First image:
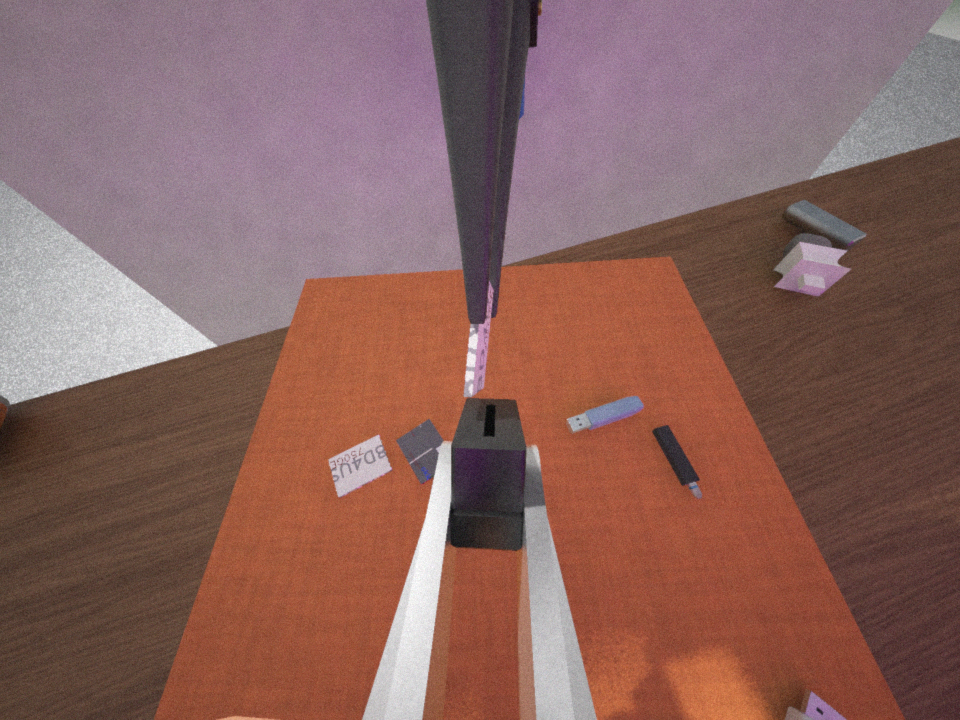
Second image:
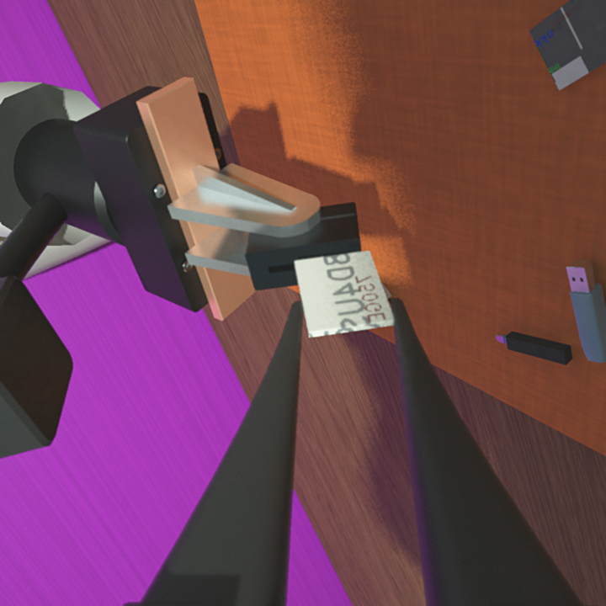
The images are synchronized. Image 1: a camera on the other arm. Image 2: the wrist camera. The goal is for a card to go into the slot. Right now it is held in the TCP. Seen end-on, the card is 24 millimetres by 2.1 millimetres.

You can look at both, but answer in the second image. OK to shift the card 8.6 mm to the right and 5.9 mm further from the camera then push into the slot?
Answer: No. That move goes the wrong way. Tilt the card's rear end 8 degrees to the left and 3 degrees nearer to the camera, pivoting on its leading end. Turn it 6 degrees anticlockwise, as seen from its rear end. Shift the card 8.6 mm to the left and 5.9 mm further from the camera. Then slide it straight in.

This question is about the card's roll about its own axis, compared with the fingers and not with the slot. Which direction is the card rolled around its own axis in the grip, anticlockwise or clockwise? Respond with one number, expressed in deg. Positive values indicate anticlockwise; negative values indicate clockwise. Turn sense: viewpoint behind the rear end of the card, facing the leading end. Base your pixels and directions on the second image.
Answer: 0
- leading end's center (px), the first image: [474, 392]
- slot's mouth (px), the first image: [490, 418]
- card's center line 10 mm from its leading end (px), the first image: [478, 357]
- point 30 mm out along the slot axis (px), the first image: [493, 301]
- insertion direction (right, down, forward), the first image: [-0.02, 0.99, 0.16]
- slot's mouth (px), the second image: [305, 265]
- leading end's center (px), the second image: [332, 257]
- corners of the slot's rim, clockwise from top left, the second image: [268, 266], [341, 257], [342, 263], [269, 273]
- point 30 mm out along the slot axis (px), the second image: [304, 326]
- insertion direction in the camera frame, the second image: [0.01, -0.65, 0.76]
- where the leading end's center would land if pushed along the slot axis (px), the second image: [331, 249]
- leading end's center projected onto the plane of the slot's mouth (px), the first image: [474, 407]

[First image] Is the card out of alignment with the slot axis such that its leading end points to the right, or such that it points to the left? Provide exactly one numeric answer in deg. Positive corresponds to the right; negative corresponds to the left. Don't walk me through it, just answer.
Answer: -4
